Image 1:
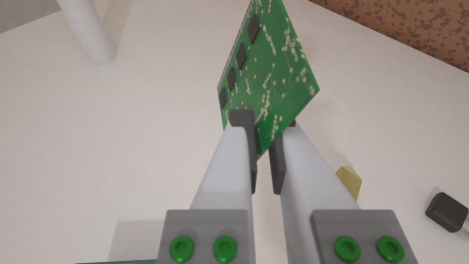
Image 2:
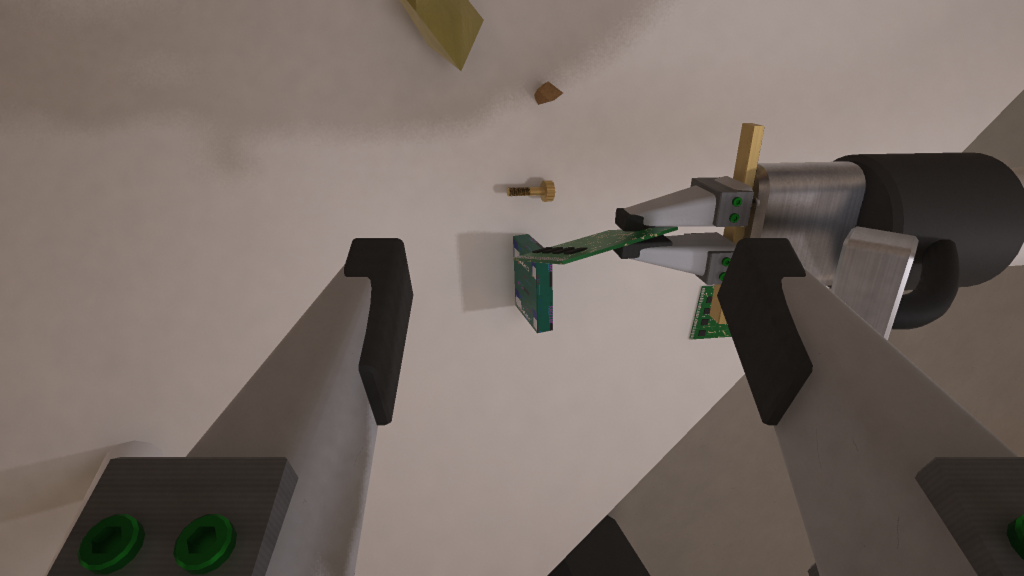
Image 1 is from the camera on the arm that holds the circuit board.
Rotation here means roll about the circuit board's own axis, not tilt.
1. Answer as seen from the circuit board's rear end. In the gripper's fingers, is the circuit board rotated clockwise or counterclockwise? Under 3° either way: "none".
Clockwise

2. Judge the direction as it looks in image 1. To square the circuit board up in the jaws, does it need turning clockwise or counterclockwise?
Counterclockwise

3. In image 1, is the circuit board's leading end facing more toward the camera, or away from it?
Away

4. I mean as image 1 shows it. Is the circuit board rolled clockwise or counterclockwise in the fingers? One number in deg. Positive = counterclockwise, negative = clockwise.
-18.6

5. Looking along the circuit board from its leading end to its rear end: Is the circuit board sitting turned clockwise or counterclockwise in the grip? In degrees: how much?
18.6° counterclockwise
